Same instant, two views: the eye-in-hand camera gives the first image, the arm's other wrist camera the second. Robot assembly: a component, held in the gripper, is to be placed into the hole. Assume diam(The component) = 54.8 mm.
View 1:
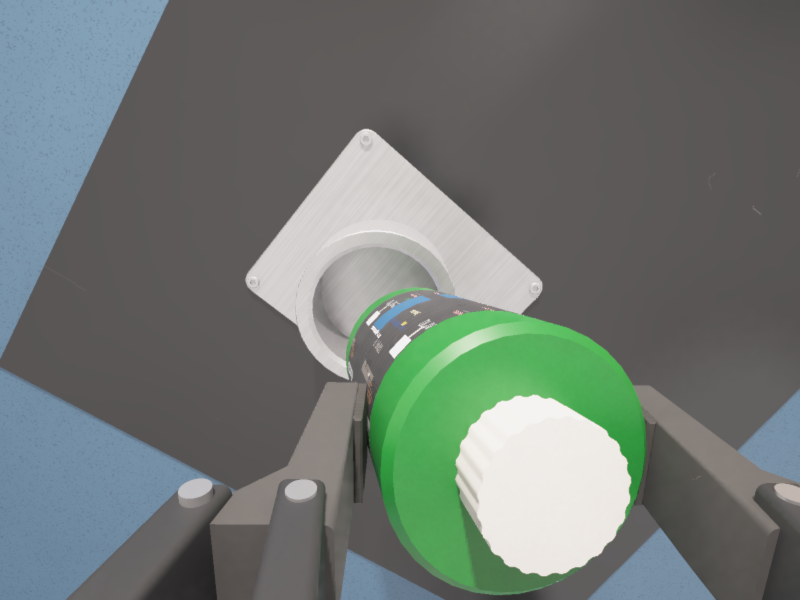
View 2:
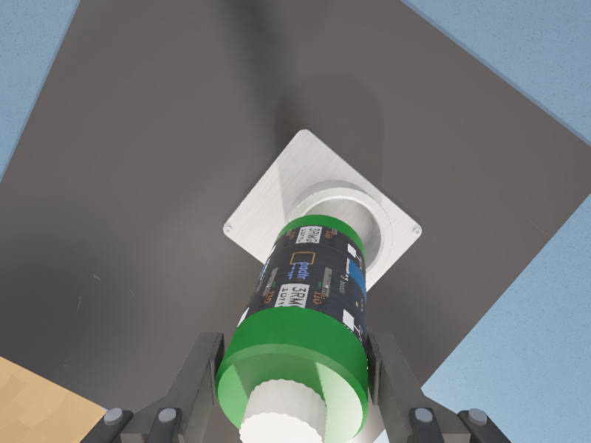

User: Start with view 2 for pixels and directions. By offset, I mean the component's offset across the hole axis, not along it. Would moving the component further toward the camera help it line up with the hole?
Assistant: No
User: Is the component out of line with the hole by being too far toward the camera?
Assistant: Yes
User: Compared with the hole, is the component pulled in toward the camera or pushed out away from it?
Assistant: Pulled in
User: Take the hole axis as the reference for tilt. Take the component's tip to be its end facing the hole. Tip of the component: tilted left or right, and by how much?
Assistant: Right by 12°
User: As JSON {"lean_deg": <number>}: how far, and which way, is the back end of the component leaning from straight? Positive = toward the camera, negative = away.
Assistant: {"lean_deg": -9}
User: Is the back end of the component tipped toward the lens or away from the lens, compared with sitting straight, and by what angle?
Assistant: Away from the lens, 9°
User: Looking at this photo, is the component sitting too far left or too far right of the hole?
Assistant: It's sitting too far left.
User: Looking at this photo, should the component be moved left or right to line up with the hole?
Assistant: It should be moved right.
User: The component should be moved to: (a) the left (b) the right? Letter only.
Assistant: b
